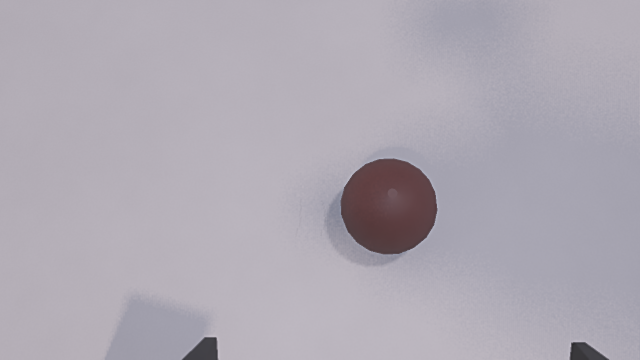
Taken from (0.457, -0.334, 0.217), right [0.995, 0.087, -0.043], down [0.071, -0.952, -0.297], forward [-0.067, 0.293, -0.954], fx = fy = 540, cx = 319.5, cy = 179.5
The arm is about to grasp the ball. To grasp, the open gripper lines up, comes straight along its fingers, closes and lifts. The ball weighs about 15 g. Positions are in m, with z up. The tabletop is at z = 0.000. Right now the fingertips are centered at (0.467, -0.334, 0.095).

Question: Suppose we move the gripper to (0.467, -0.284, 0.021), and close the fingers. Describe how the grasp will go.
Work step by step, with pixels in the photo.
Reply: Open fingertips: (280, 209) and (483, 210)
Their height above the table: 0.021 m
Way in: clear.
The fingers overlap it by 0.014 m from their tips.
Width at the pads: 0.034 m
Once gripped, the pads press on it about 15° from head-on.
Weight: about 15 g
Center of mass: (388, 206)
The pads can hold that.
Answer: It's held firmly, and lifts cleanly.

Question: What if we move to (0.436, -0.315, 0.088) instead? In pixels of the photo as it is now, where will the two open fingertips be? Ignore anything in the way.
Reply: (108, 259) and (417, 261)

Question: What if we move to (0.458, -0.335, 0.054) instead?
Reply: (215, 353) and (478, 357)

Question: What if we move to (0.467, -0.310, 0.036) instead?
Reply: (264, 276) and (491, 278)

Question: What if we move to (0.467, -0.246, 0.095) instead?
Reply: (265, 5) and (553, 1)
